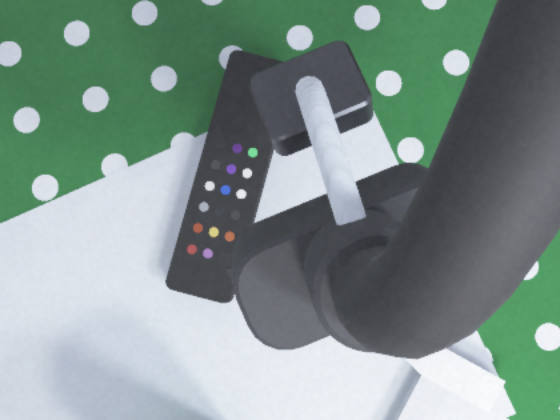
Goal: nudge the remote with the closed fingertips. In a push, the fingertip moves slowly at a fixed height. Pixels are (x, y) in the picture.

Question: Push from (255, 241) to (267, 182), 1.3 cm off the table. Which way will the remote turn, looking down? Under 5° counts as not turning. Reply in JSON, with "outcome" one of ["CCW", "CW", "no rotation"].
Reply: {"outcome": "no rotation"}
